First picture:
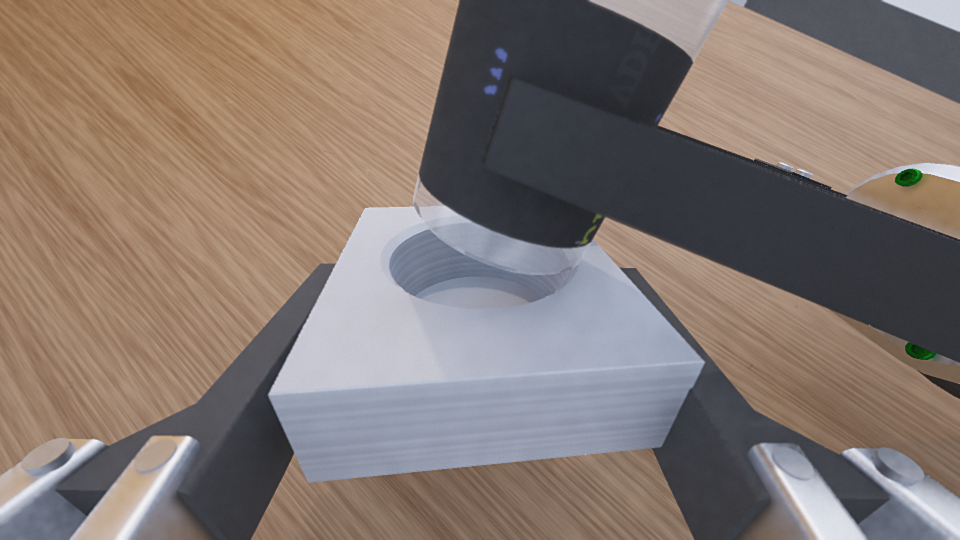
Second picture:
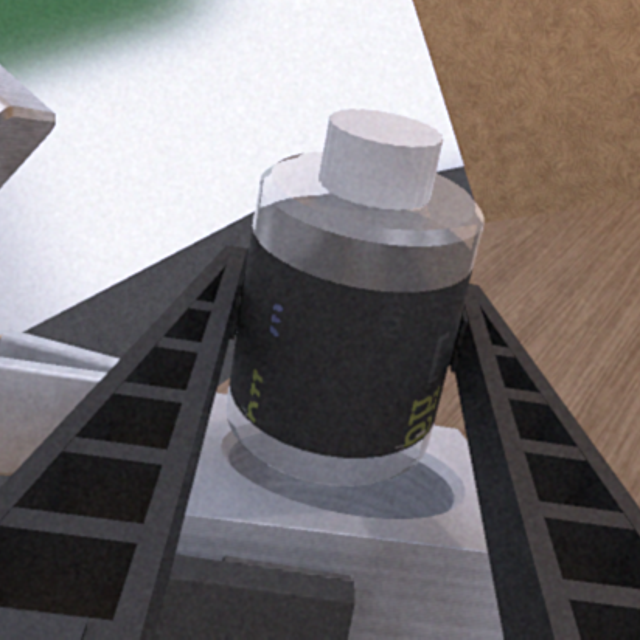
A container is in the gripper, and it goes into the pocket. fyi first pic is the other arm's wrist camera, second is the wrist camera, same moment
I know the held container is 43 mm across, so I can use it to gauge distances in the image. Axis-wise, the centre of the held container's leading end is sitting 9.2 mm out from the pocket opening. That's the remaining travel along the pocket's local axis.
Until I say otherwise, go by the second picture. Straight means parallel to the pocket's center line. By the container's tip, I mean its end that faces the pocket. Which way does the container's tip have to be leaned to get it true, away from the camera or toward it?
Toward
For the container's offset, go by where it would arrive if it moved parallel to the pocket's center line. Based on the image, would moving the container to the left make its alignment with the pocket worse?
Yes
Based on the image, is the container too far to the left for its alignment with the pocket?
Yes
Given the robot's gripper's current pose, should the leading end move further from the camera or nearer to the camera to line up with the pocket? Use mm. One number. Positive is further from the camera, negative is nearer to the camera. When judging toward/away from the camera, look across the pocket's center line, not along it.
4.7
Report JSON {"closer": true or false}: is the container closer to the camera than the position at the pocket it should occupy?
{"closer": true}
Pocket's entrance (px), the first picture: (479, 250)
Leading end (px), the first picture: (497, 227)
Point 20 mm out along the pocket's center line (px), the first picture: (480, 177)
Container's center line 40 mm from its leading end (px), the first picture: (569, 44)
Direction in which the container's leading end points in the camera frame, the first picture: [-0.32, 0.80, 0.51]
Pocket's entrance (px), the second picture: (343, 463)
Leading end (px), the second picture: (327, 423)
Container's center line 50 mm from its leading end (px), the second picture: (370, 205)
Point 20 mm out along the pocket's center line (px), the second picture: (362, 373)
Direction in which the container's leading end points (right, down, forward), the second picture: [-0.18, 0.92, 0.35]
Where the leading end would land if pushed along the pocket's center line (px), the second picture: (319, 466)
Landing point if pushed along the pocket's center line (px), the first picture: (495, 259)
